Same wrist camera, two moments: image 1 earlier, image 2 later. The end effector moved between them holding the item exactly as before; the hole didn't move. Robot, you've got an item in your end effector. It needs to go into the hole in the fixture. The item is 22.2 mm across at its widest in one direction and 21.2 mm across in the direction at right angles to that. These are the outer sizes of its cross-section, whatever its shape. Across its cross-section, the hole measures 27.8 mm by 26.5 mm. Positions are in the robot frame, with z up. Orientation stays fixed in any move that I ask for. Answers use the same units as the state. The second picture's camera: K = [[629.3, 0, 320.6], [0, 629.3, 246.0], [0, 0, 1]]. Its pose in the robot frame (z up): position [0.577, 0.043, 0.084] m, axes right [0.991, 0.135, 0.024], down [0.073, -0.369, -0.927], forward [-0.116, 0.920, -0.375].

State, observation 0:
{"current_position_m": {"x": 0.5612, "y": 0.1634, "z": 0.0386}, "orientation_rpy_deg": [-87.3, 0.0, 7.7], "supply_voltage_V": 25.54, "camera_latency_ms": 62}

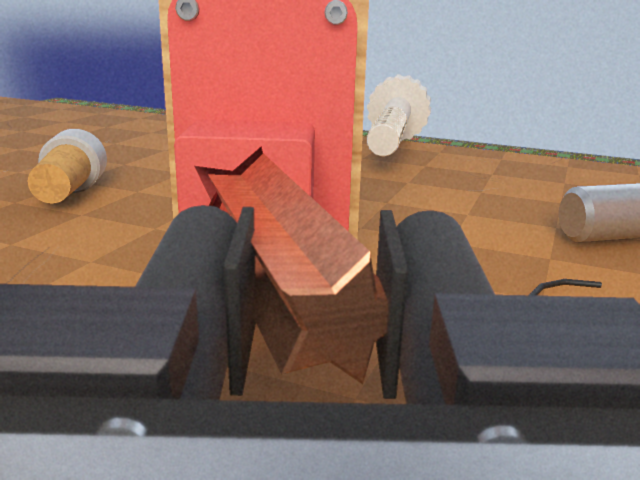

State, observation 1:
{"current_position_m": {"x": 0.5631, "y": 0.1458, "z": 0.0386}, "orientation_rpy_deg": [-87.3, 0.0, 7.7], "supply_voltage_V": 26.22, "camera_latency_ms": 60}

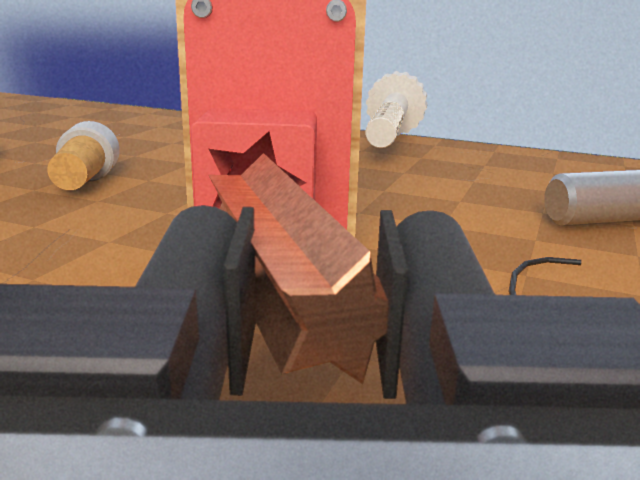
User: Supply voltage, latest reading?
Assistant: 26.22 V

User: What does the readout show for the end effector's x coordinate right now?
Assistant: 0.5631 m

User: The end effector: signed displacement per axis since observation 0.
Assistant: {"x": 0.0019, "y": -0.0176, "z": 0.0000}
